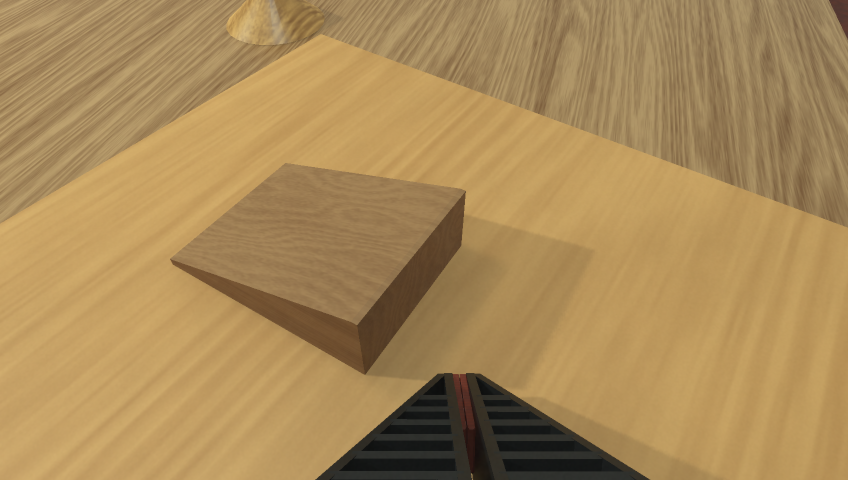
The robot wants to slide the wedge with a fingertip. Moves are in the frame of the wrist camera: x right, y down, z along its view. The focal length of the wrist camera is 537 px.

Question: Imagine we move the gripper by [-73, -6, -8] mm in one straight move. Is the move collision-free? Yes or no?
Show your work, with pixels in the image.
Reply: Path of the gripper's tip: [458, 392] to [178, 380]
Height above the table: 6 mm to 15 mm
Nothing is in the way.
Answer: Yes
